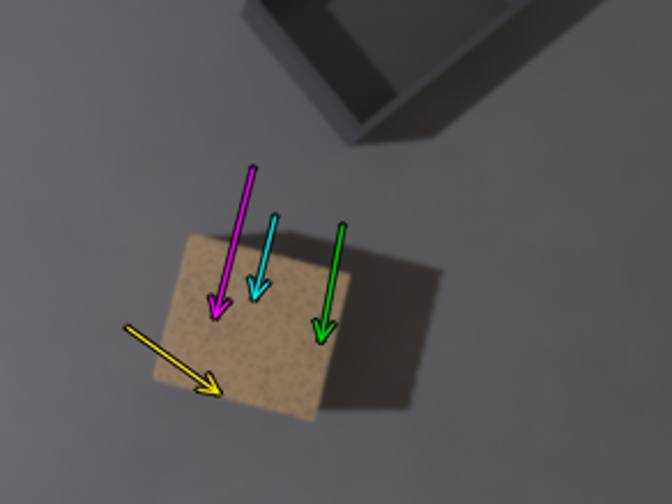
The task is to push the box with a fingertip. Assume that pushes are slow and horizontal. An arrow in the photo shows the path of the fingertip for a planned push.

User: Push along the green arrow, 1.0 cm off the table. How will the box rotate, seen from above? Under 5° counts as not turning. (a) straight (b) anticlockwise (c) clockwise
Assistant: c
